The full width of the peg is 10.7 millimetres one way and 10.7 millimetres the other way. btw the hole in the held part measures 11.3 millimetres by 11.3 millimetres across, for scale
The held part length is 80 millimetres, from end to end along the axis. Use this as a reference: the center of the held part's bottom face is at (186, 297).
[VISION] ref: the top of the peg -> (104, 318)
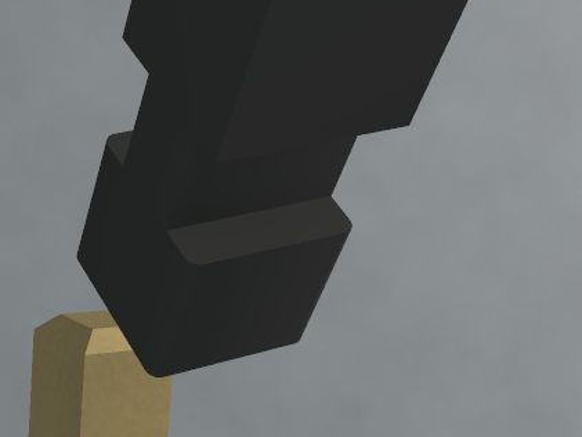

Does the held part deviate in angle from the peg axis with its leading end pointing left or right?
left
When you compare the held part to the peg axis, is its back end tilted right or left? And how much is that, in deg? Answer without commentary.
9.8° right
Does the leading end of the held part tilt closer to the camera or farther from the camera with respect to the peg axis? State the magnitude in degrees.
33.1° farther
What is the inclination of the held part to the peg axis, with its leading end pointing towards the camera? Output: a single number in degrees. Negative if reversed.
-33.1
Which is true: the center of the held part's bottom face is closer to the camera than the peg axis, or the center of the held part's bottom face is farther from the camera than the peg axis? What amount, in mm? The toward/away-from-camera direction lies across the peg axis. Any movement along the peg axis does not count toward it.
12.1 mm closer
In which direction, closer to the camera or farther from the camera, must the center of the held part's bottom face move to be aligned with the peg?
farther
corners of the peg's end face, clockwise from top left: (60, 313), (114, 309), (148, 324), (93, 329)
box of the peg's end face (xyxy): [60, 309, 148, 329]
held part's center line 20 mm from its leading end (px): (244, 134)
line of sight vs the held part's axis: 45.7°
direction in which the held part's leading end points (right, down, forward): [-0.14, 0.67, 0.73]
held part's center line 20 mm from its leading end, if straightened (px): (203, 81)
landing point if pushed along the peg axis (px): (182, 354)
